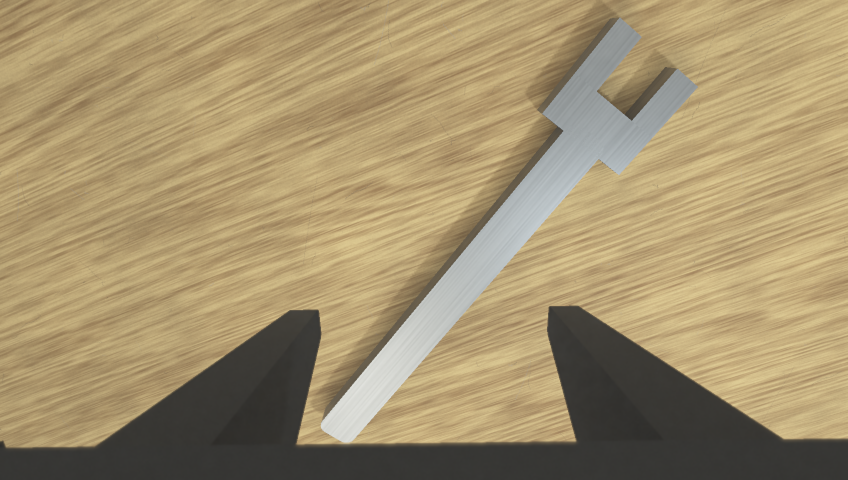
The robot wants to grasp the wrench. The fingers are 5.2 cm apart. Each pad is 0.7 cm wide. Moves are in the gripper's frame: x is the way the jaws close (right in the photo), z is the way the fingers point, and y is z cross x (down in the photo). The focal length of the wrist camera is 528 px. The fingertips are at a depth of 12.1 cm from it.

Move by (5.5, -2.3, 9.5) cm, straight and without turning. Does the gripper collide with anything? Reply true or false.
false

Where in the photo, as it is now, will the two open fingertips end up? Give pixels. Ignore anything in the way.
(505, 142) and (643, 139)

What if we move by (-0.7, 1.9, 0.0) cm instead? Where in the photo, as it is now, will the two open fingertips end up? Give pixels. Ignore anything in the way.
(299, 390) and (514, 388)

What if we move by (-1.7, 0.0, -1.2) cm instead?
(227, 352) and (477, 349)

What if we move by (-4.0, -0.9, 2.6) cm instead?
(188, 245) and (380, 242)

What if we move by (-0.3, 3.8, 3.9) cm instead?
(343, 364) and (504, 362)

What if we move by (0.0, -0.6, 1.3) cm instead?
(328, 273) and (538, 269)

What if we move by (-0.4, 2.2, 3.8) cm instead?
(335, 323) and (502, 321)
